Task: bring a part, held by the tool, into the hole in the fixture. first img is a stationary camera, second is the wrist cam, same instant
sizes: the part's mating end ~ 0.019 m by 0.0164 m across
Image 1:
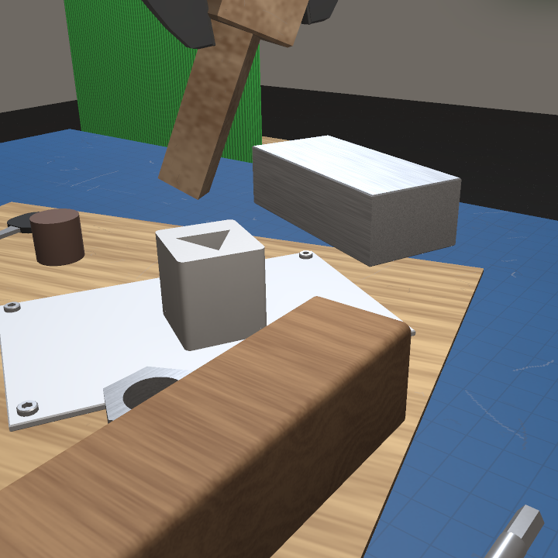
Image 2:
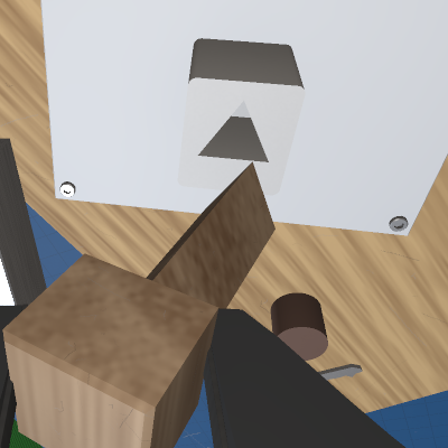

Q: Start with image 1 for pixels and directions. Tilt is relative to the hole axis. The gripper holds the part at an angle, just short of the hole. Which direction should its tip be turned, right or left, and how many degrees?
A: Right, 22 degrees
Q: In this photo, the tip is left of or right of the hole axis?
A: left
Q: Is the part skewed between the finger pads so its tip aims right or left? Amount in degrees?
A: left, 30 degrees
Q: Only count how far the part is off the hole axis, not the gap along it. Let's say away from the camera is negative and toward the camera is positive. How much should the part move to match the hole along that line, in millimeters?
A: +8 mm
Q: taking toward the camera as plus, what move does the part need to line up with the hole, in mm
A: +8 mm
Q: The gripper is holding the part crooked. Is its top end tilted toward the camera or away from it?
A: away
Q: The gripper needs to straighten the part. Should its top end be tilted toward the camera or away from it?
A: toward
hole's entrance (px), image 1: [208, 239]
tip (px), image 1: [188, 189]
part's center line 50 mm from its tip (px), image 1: [237, 40]
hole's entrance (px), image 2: [236, 140]
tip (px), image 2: [244, 199]
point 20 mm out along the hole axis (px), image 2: [238, 179]
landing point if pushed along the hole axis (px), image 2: [242, 169]
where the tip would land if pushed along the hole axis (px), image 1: [191, 232]
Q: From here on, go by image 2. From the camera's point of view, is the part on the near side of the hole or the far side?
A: The far side.
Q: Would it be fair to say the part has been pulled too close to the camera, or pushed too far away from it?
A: pushed
